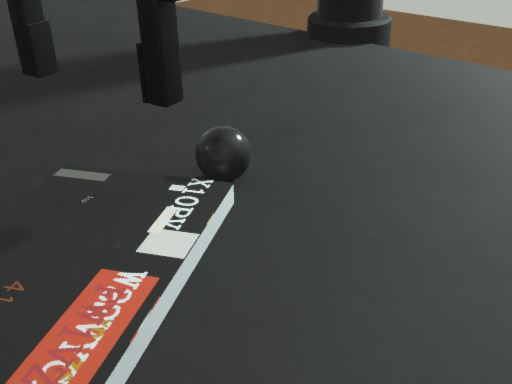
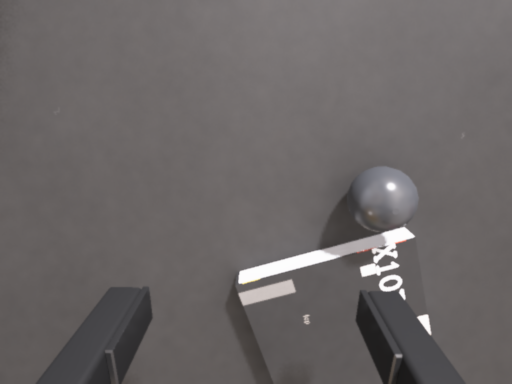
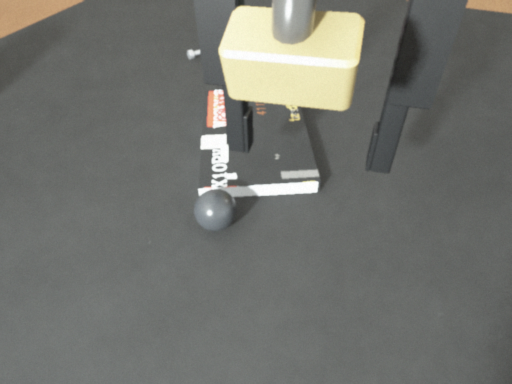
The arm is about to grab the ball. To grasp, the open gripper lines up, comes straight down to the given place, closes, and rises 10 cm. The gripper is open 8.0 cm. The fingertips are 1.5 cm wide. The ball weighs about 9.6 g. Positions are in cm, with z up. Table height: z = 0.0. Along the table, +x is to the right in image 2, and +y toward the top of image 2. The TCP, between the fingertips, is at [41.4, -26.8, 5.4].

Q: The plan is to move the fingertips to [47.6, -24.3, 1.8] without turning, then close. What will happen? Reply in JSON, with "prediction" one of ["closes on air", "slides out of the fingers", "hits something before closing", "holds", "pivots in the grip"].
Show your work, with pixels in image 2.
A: Open fingertips: [301, 207] and [468, 209]
Their height above the table: 1.8 cm
Way in: clear.
The fingers overlap it by 1.4 cm from their tips.
Width at the pads: 3.0 cm
Once gripped, the pads press on it about 10° from head-on.
Weight: about 9.6 g
Center of mass: [381, 199], 0.4 cm horizontally from the middle of where it's gripped
The pads can hold that.
Answer: {"prediction": "holds"}

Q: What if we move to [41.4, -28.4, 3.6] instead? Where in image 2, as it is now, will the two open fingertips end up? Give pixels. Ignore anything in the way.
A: [168, 306] and [341, 308]

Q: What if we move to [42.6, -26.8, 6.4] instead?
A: [177, 321] and [402, 324]

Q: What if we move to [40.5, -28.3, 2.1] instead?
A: [160, 283] and [316, 285]

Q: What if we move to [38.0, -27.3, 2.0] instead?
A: [109, 264] and [268, 266]
